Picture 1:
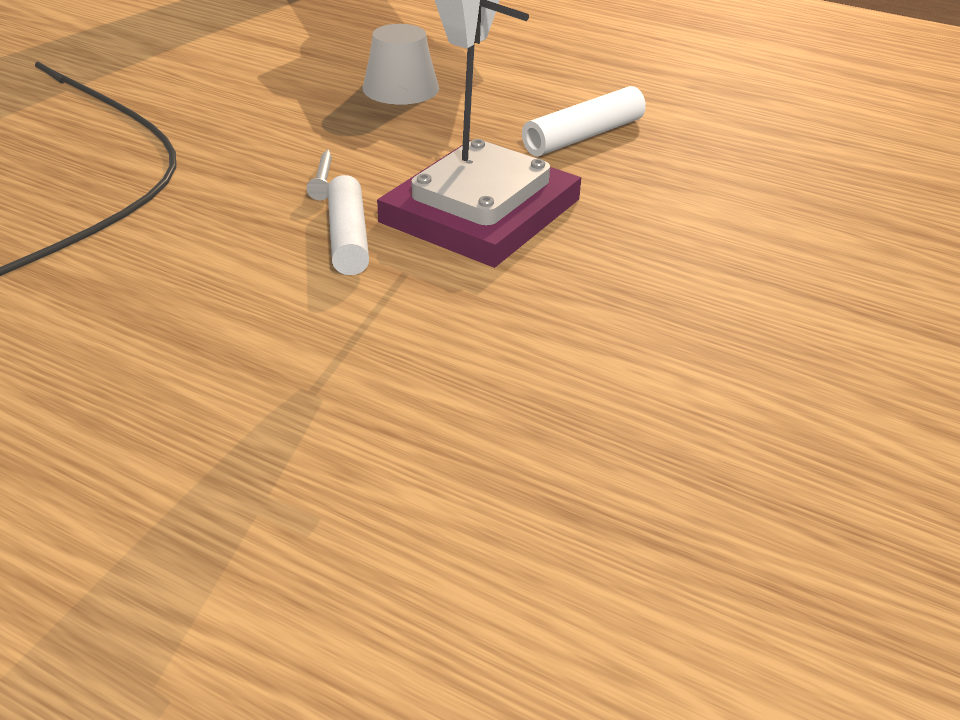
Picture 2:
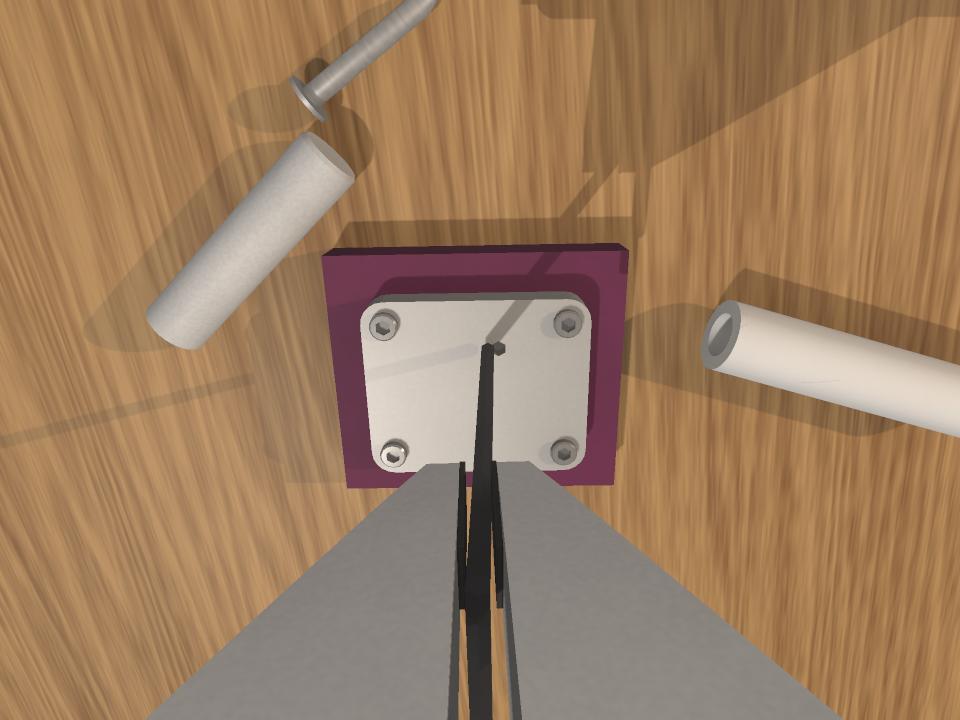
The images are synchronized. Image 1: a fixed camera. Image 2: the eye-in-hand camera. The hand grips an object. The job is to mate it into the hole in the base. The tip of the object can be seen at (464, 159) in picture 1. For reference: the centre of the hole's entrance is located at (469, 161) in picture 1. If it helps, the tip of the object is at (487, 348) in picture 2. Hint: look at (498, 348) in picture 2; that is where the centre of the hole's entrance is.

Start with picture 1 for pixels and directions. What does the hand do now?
Tilt the object's tail end 2.7° farther from the camera, pivoting on its tip. Shift the object 2.0 mm right and 1.6 mm farther from the camera. Then push it straight in.
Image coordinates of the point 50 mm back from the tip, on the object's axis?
(470, 54)
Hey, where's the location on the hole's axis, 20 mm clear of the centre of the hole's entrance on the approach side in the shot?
(469, 120)
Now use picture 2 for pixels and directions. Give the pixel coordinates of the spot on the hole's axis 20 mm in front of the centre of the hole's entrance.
(500, 381)
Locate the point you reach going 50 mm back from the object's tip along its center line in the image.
(482, 476)
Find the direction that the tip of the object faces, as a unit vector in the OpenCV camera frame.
[0.03, -0.39, 0.92]
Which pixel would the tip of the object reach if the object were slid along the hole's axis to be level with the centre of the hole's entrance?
(487, 346)
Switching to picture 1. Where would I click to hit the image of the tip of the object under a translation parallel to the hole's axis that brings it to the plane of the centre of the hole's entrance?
(464, 163)
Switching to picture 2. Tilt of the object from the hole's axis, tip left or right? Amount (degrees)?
right, 1.2°
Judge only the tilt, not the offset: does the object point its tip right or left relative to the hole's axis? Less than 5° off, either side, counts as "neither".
neither
